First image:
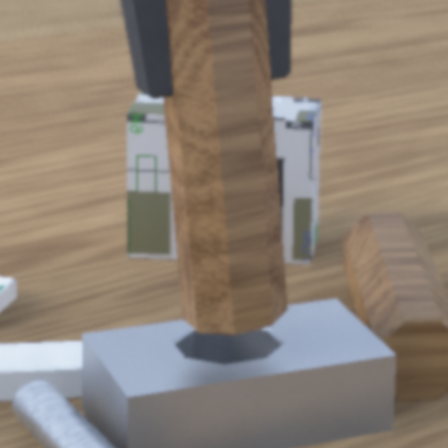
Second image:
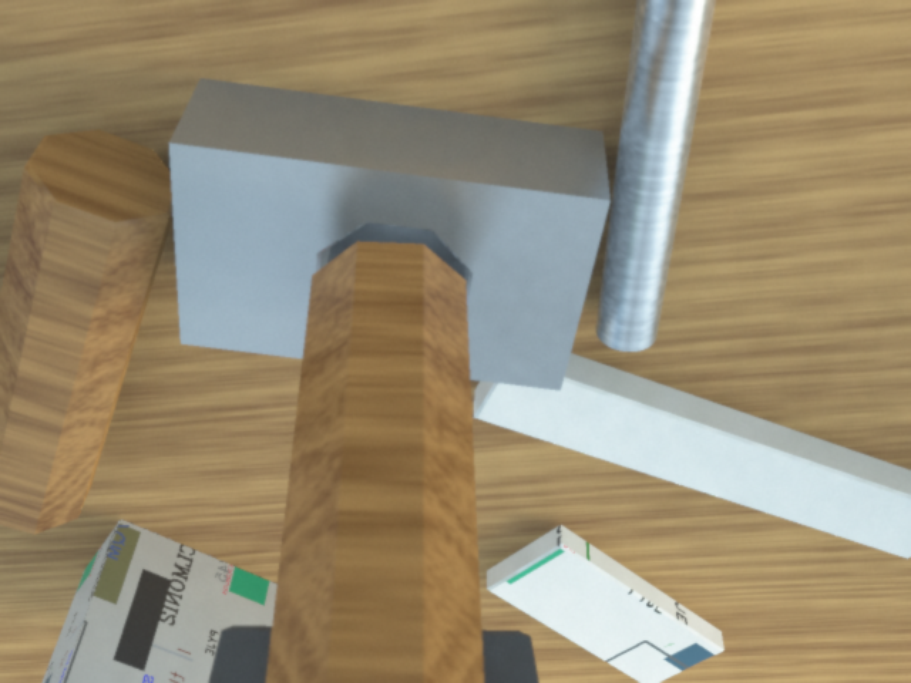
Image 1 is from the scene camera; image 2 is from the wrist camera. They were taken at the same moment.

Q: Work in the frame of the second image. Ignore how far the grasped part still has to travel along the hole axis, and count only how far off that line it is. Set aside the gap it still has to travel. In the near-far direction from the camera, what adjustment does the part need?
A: Move it farther from the camera.

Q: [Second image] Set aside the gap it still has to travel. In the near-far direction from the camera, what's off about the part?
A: It's too near the camera.

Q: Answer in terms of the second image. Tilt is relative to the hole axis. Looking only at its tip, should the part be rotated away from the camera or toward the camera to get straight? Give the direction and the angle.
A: Away from the camera, 3°

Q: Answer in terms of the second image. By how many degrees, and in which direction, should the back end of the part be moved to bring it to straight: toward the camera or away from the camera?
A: 3°, toward the camera

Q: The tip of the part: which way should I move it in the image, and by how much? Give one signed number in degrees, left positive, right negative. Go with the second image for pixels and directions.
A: -4°
